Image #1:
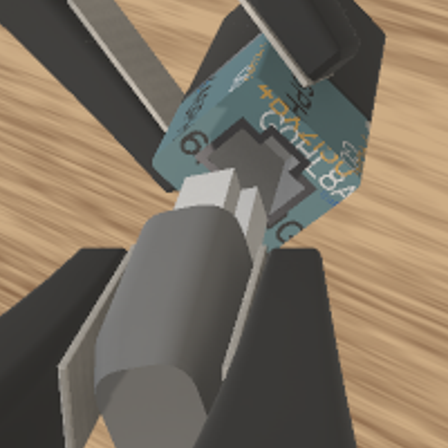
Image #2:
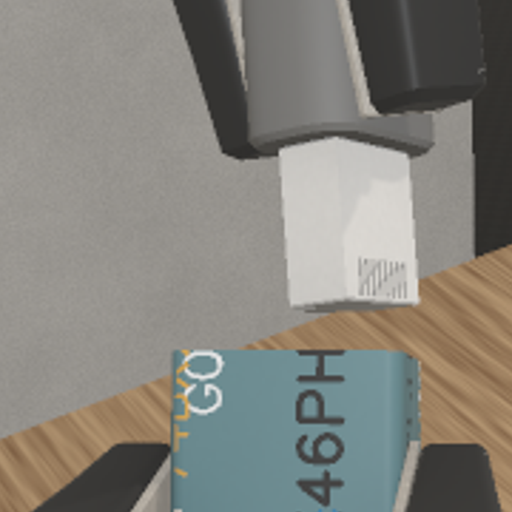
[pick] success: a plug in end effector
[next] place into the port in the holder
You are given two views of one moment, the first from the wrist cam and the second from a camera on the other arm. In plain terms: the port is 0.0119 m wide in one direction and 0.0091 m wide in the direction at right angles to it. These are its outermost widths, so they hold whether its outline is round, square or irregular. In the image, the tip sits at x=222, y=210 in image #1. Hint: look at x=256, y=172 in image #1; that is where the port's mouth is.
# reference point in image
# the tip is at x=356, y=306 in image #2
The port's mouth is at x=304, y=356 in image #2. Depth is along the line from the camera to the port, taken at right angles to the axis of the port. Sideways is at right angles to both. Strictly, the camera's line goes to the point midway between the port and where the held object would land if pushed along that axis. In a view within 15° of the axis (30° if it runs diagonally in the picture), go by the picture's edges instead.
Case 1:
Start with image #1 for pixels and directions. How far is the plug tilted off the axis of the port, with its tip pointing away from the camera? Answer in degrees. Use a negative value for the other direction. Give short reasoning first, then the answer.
Tip at x=222, y=210
30 mm back along its center line: x=183, y=344
If it were straight, that would be at x=169, y=356
The difference has a component of 14.6 px nearer to the camera
At about 7.03 px/mm, that's 14.6 / 7.03 = 2.1 mm
Its tail end leans asin(2.1 / 30) = 4° that way, so its tip points further from the camera
Answer: +4

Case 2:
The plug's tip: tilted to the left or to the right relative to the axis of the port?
Left

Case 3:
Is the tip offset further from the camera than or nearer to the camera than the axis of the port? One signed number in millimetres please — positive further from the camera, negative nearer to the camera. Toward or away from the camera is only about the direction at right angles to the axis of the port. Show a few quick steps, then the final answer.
Image #1: tip at x=222, y=210, port at x=256, y=172
Image #2: tip at x=356, y=306, port at x=304, y=356
Let g be the gap along the axis, d the offset away from image #1's camera, and s the offset to the right in image #1
s ≈ -2.5 mm
In image #1 it looks 6.0 mm out along the axis: 0.53 g + 0.85 d + 0.01 s = 6.0
In image #2 it looks 4.8 mm out along the axis: 1.0 g - 0.02 d - 0.05 s = 4.8
Solving: g = 4.8 mm, d = 4.1 mm
Answer: +4.1

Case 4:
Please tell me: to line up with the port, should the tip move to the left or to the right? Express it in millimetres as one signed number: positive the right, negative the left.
+2.5

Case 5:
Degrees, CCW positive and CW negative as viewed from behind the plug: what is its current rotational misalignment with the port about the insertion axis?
-29°

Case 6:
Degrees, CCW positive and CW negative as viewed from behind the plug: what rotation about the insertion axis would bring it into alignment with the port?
29°

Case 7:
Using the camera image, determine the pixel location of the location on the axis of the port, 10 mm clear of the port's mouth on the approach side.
x=242, y=212

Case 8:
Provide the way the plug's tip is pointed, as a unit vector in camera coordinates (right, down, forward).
[0.02, -0.46, 0.89]

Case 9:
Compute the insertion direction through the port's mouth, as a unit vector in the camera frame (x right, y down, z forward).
[0.07, -0.51, 0.86]

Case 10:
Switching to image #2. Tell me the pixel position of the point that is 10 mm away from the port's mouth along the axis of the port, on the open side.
x=305, y=251

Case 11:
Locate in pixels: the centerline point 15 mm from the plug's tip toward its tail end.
x=345, y=150

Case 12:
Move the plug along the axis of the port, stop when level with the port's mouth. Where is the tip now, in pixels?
x=355, y=356

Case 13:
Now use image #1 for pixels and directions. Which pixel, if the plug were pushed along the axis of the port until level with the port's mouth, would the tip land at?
x=229, y=191
